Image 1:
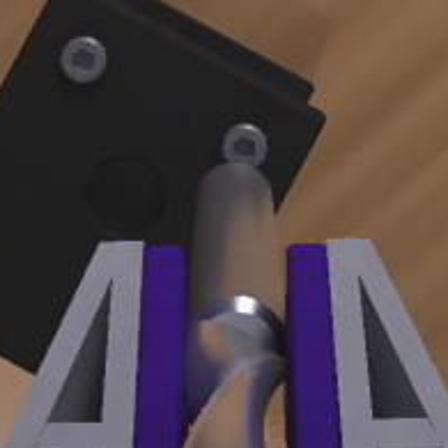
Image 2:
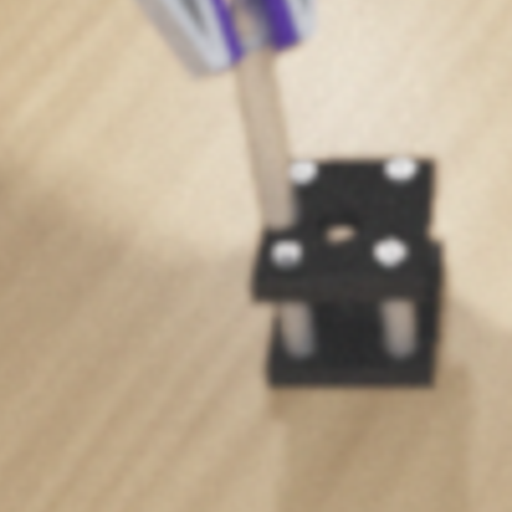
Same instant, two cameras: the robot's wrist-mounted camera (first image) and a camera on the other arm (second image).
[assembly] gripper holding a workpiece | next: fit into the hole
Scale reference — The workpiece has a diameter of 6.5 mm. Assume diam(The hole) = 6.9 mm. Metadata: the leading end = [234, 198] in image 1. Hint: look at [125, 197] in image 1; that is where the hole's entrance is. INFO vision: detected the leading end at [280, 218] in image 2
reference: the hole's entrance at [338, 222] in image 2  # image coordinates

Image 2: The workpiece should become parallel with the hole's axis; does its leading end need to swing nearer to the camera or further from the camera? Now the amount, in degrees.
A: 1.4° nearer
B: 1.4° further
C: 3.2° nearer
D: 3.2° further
D
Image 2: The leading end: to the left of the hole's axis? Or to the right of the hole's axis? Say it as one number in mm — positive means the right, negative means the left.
-8.9
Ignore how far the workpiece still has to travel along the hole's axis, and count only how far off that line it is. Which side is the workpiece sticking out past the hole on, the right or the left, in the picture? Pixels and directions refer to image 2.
left
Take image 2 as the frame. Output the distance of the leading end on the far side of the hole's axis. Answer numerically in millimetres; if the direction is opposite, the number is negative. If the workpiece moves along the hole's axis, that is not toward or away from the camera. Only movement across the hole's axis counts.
-4.0
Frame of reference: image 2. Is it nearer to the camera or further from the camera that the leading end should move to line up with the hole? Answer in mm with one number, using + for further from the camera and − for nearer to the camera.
4.0
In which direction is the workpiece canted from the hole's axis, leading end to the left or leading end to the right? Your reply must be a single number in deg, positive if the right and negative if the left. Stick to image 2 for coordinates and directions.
1.1
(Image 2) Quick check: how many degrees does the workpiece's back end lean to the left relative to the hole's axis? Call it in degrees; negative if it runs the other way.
1.1
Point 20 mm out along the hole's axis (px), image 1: [105, 259]
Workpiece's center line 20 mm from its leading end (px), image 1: [235, 280]
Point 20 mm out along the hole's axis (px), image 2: [324, 119]
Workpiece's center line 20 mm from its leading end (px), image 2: [261, 110]
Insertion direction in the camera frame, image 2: [0.08, 0.81, 0.58]
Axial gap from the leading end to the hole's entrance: 5.3 mm
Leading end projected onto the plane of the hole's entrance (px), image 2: [284, 245]
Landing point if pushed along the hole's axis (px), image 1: [233, 184]
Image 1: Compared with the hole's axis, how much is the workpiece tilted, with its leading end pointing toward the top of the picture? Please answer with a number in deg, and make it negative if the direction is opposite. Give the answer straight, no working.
3.4
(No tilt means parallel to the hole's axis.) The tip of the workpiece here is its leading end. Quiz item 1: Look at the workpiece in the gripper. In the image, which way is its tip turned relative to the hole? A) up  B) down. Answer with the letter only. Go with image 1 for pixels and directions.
A
